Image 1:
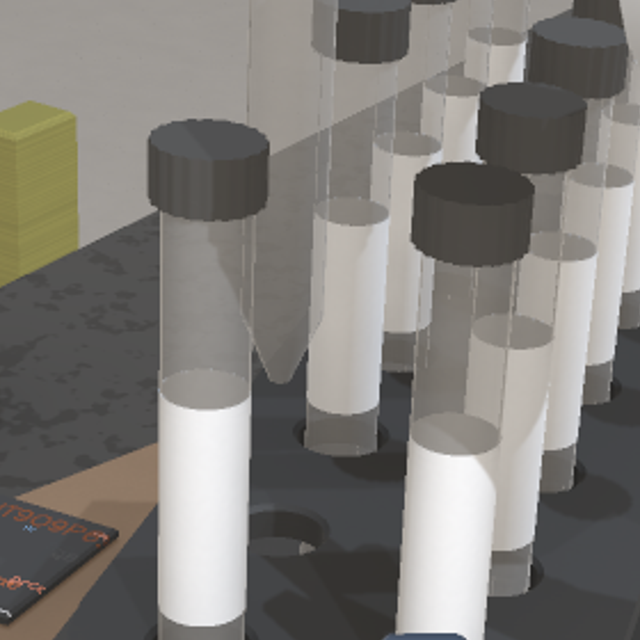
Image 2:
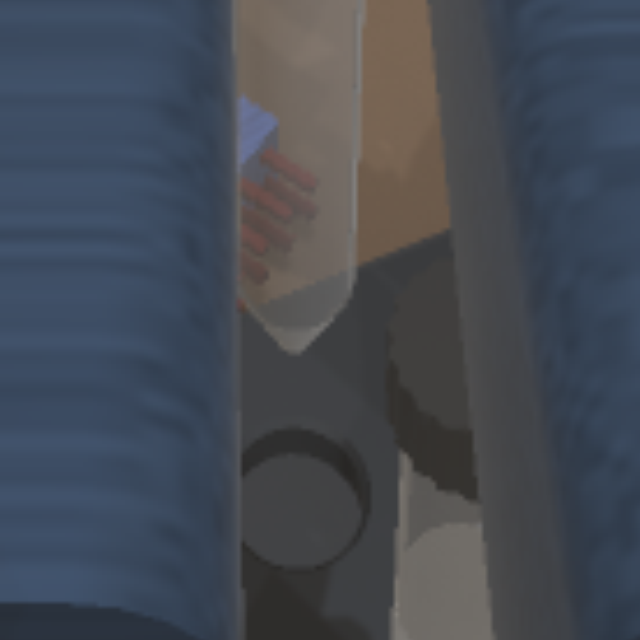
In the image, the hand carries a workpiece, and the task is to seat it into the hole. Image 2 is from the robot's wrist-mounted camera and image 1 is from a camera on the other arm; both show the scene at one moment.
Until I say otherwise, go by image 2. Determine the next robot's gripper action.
It's lined up and straight, so push it straight in.
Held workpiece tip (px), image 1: x=279, y=379
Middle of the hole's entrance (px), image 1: x=277, y=529
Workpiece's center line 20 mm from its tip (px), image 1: x=286, y=194
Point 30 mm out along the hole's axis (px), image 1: x=286, y=267
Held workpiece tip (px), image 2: x=293, y=338
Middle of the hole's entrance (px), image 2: x=295, y=491
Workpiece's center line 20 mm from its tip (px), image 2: x=295, y=146
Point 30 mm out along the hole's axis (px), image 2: x=297, y=225
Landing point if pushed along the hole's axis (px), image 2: x=292, y=489
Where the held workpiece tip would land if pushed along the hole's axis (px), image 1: x=274, y=529
